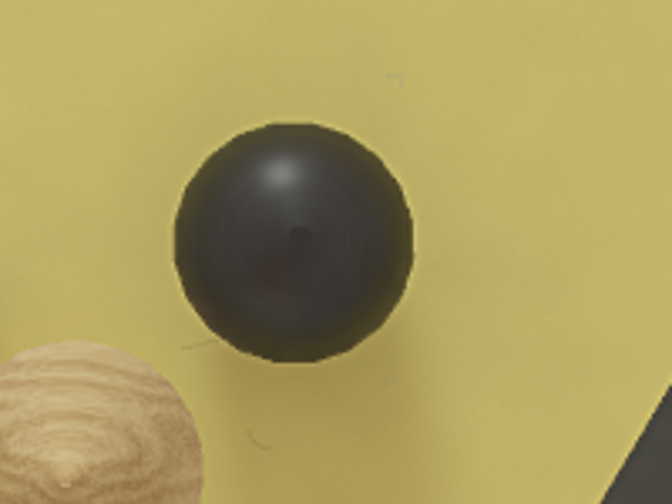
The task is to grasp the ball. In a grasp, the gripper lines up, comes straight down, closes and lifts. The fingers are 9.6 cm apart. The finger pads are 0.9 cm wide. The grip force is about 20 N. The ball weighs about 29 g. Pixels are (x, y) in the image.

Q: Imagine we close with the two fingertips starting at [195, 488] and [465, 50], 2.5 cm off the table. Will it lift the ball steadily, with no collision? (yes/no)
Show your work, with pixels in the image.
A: Way in: clear.
The fingers overlap it by 2.0 cm from their tips.
Width at the pads: 4.3 cm
Once gripped, the pads press on it about 15° from head-on.
Weight: about 29 g
Center of mass: [293, 242], 0.8 cm horizontally from the middle of where it's gripped
The pads can hold that.
Answer: yes
